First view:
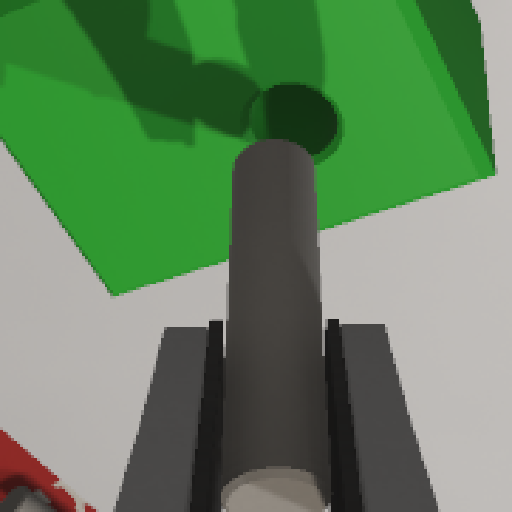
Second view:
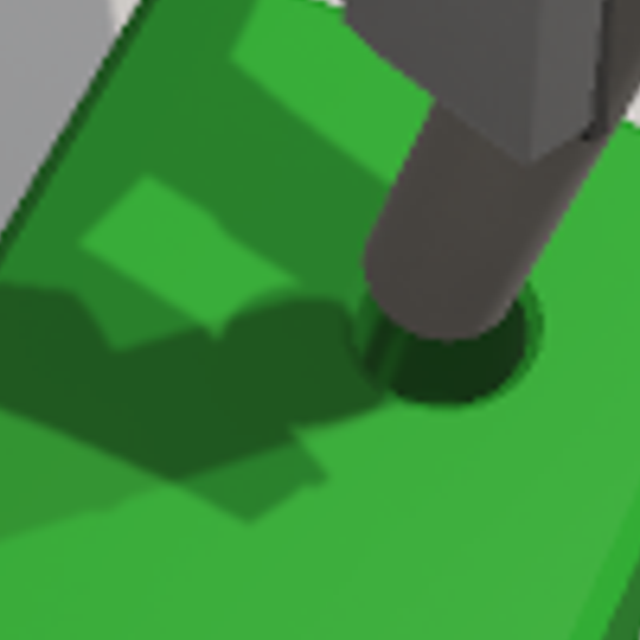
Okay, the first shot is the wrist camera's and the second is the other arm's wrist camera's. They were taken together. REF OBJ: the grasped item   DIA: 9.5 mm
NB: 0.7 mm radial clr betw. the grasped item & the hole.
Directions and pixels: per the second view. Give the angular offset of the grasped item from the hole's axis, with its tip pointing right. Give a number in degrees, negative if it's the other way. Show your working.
Tip at (437, 273)
10 mm back along its center line: (480, 193)
If it were straight, that would be at (447, 186)
The difference has a component of 34.5 px right
At about 17.6 px/mm, that's 34.5 / 17.6 = 2.0 mm
Its tail end leans asin(2.0 / 10) = 12° that way, so its tip points left
=> -12

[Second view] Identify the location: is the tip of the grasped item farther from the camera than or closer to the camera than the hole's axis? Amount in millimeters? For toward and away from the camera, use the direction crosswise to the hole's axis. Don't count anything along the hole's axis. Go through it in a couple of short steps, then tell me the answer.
The second view: tip at (437, 273), hole at (442, 322)
The first view: tip at (273, 166), hole at (292, 125)
Let g be the gap along the axis, d the offset away from the second view's camera, and s the offset to the right in the second view
s ≈ -0.6 mm
In the second view it looks 2.9 mm out along the axis: 0.49 g + 0.87 d = 2.9
In the first view it looks 5.0 mm out along the axis: 0.56 g - 0.67 d + 0.49 s = 5.0
Solving: g = 8.0 mm, d = -1.2 mm
=> 1.2 mm closer

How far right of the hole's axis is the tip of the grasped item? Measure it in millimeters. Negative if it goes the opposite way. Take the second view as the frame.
-0.6
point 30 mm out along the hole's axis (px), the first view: (258, 297)
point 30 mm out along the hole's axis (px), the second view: (473, 50)
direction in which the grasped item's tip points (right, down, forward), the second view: [-0.20, 0.39, 0.90]
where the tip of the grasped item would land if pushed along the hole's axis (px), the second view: (430, 338)
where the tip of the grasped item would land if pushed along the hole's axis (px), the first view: (282, 127)
